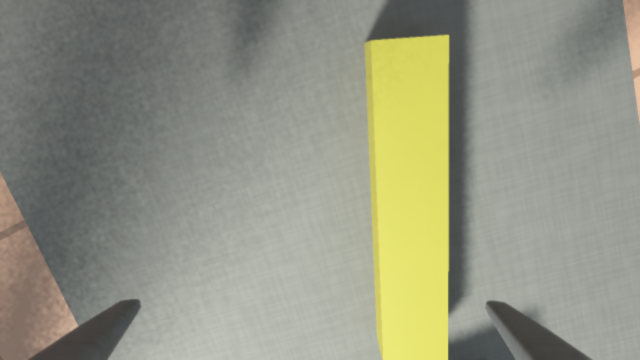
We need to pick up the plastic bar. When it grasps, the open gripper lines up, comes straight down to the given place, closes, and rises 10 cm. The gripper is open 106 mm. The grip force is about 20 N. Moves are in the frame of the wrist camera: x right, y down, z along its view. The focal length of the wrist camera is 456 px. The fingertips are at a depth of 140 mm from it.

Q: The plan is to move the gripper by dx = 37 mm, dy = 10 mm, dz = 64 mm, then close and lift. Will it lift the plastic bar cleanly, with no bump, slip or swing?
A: Yes.
